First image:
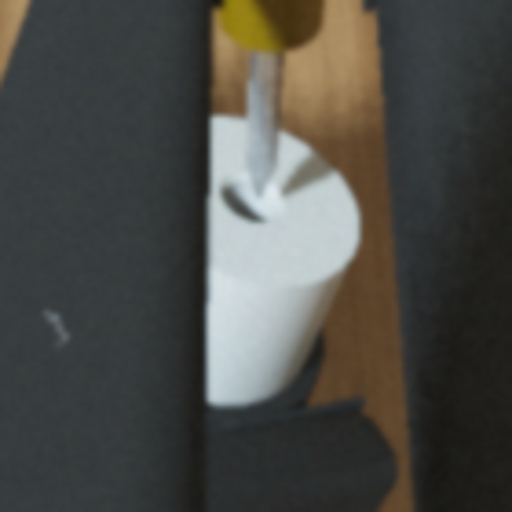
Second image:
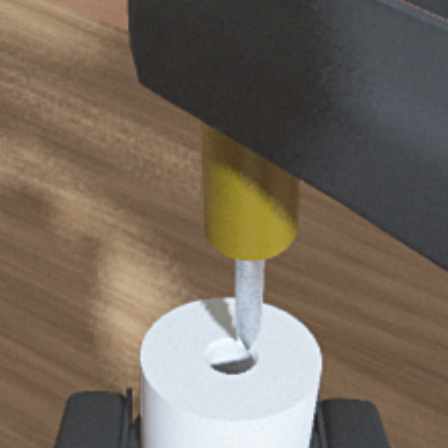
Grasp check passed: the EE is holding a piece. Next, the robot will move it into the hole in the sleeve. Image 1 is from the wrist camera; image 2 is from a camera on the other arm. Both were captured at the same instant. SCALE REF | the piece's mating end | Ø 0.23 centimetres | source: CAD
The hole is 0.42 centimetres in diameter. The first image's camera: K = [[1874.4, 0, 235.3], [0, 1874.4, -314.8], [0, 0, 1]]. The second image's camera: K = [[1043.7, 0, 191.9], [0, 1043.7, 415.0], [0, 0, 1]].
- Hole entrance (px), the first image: (251, 197)
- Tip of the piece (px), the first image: (259, 197)
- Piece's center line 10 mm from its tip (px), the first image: (265, 99)
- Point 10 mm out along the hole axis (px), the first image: (292, 96)
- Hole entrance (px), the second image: (231, 355)
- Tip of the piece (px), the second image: (247, 349)
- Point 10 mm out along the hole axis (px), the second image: (237, 270)
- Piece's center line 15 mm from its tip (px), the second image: (250, 247)
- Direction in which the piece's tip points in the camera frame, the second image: [0.03, 0.48, 0.88]
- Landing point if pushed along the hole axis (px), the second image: (246, 362)
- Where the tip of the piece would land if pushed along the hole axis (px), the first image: (252, 214)
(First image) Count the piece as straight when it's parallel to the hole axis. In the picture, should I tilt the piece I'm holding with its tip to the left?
Yes
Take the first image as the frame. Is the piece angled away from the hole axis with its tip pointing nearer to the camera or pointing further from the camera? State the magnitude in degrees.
10 deg further
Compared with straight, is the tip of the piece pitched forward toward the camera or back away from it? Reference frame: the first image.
The tip is pitched back away from the camera.
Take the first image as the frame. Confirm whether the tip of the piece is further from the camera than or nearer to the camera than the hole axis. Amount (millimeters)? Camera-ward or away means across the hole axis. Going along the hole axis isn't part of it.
1.6 mm nearer
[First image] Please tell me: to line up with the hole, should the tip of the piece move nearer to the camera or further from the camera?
Further
